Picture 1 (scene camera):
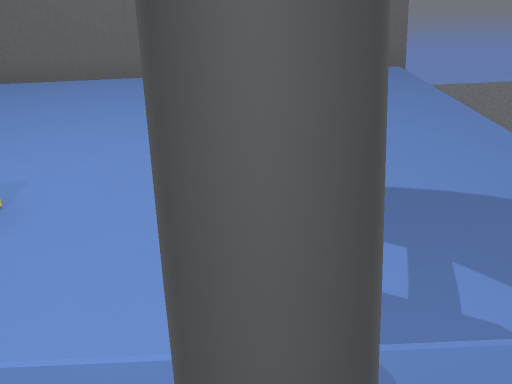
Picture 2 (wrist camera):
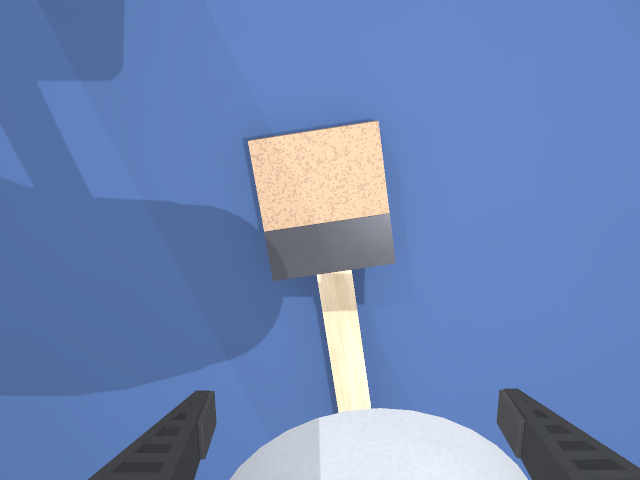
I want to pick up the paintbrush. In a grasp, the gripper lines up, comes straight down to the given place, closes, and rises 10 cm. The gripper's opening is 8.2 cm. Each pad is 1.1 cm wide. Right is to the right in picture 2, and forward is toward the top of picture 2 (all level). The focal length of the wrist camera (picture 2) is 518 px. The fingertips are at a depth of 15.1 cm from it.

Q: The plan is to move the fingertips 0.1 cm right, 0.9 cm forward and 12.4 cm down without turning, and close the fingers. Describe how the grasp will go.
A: It's held firmly, and lifts cleanly.

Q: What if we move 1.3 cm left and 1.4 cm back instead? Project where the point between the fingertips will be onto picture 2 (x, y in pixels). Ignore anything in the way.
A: [310, 447]

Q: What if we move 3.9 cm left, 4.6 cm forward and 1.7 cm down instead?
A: [226, 239]

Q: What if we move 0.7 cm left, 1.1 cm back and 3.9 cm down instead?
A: [330, 375]

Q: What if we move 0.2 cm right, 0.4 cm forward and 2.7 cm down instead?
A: [356, 352]

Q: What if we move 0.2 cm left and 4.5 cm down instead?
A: [342, 340]

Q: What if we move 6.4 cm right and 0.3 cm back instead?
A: [573, 414]

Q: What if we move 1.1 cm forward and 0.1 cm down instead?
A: [357, 370]

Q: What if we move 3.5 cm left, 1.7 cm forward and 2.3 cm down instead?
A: [245, 322]
